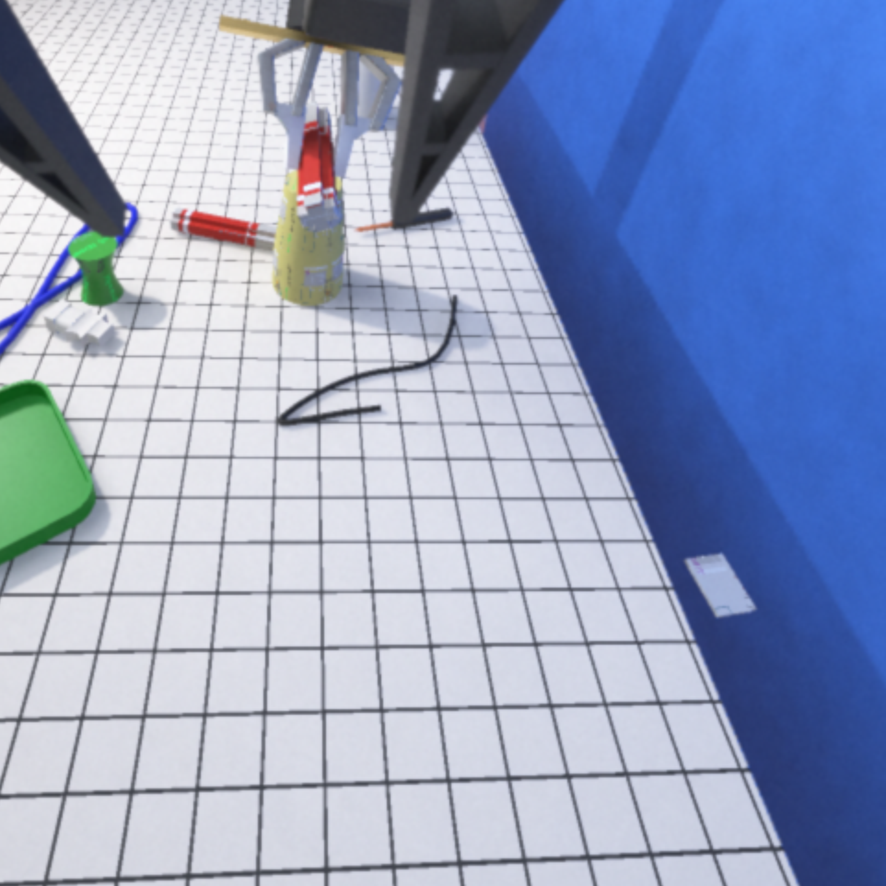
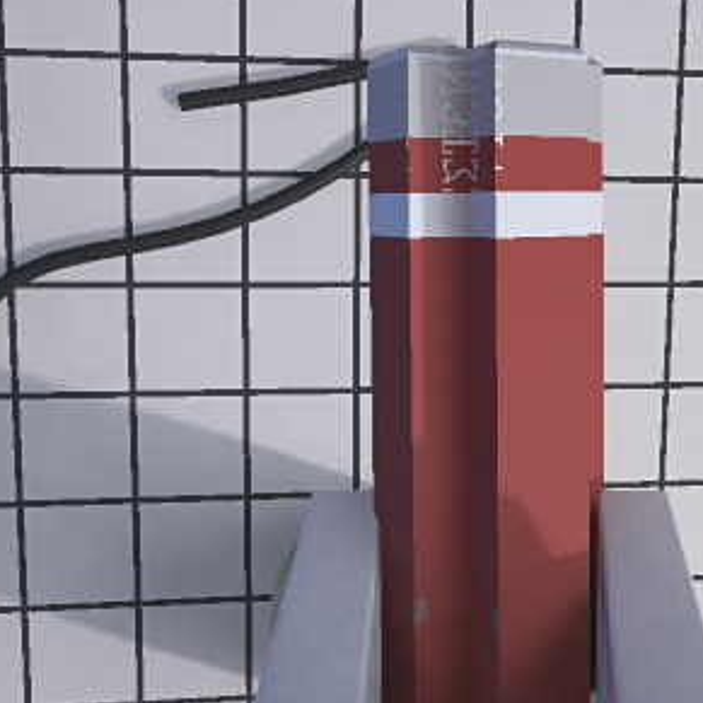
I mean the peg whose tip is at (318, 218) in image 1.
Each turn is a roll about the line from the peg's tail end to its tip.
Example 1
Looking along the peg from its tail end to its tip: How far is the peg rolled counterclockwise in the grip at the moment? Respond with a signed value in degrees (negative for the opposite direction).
-29
